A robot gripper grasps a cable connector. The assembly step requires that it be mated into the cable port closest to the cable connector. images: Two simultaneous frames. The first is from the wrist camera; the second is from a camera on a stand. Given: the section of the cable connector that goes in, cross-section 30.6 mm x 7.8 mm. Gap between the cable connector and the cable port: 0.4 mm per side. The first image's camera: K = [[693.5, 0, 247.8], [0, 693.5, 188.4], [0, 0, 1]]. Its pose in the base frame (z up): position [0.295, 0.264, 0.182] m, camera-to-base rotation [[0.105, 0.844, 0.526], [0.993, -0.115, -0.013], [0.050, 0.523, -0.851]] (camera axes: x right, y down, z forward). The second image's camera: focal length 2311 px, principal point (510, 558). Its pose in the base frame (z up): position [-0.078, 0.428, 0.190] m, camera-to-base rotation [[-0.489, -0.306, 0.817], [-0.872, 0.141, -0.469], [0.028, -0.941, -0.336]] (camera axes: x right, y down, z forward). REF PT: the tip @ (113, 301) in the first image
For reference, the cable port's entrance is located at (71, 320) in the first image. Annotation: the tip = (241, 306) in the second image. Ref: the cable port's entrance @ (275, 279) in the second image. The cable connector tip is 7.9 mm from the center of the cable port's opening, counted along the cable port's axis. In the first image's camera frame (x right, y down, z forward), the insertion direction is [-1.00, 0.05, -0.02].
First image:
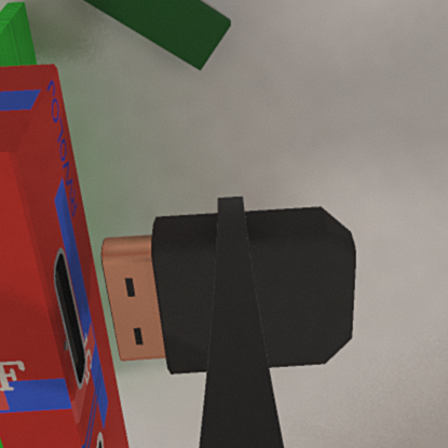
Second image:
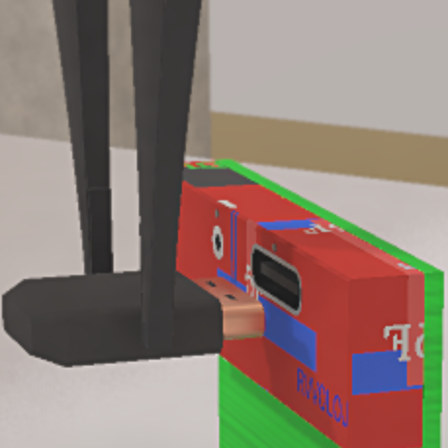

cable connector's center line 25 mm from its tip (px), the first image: (230, 294)
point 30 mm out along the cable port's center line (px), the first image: (217, 312)
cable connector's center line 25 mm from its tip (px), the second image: (133, 315)
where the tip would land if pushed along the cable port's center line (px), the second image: (275, 303)
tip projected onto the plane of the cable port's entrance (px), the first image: (75, 303)
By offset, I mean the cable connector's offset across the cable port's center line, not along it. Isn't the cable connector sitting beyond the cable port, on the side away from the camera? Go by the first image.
Yes
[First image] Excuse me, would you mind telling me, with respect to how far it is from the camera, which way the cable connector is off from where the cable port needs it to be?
Too far from the camera
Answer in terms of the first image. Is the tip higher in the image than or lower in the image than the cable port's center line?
higher
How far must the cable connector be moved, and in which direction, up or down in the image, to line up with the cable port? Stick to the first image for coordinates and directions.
3.4 mm down
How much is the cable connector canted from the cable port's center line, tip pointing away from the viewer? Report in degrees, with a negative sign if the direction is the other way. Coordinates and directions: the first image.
0
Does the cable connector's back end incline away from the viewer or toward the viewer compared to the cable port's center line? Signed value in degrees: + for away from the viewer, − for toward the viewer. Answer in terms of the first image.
0
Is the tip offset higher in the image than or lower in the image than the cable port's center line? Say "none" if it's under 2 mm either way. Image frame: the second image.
lower
